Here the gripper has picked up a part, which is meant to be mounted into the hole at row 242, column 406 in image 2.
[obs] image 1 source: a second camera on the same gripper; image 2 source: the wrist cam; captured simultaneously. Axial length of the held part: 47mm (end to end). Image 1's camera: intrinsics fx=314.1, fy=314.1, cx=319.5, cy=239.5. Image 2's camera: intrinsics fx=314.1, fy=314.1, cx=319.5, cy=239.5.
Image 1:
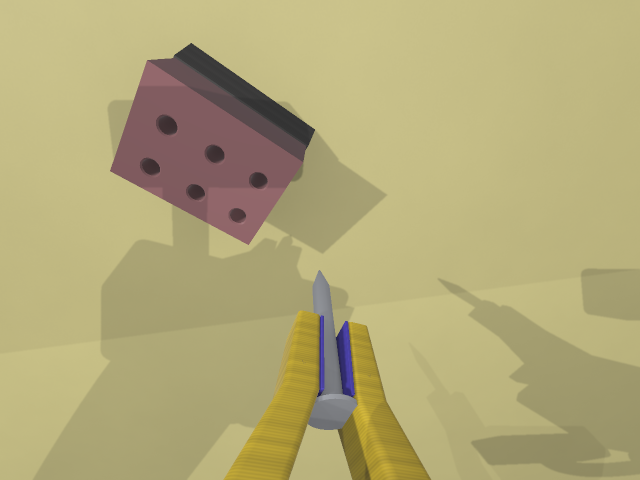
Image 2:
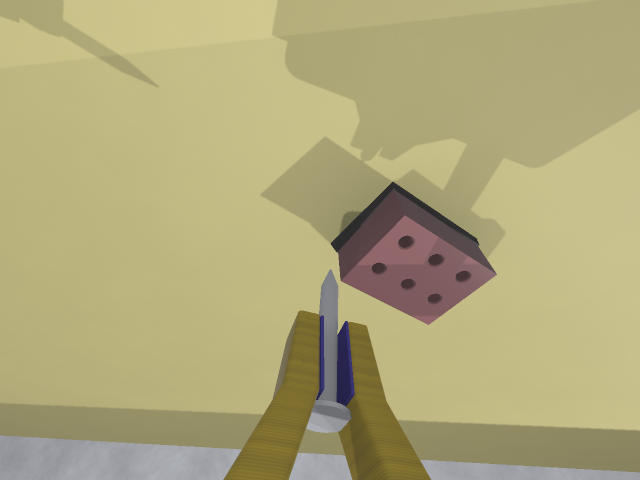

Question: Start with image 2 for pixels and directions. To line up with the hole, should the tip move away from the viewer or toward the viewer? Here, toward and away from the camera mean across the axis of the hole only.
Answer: away

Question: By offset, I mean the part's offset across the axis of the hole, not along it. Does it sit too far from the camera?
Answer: No.

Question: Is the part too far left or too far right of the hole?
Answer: left

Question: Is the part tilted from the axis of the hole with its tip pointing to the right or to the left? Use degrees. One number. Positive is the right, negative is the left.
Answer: 3.4

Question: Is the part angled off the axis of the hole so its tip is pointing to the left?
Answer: no

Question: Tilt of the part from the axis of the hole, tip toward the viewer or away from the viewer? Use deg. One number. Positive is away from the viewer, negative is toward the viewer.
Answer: 2.1

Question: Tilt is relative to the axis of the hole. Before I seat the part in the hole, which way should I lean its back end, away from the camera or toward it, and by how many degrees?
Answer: Away from the camera, by 2.1 degrees.
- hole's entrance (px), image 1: (237, 216)
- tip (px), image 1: (319, 271)
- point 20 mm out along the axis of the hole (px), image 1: (223, 244)
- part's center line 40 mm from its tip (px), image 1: (329, 382)
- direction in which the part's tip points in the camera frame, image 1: [-0.06, -0.54, 0.84]
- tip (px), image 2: (330, 270)
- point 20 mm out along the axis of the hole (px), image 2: (418, 276)
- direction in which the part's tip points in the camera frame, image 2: [0.06, -0.58, 0.81]
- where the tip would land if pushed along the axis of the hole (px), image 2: (328, 228)
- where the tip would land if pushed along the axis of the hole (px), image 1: (320, 233)

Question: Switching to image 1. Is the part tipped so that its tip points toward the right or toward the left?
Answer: Its tip points toward the left.

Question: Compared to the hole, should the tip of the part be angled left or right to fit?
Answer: Right.
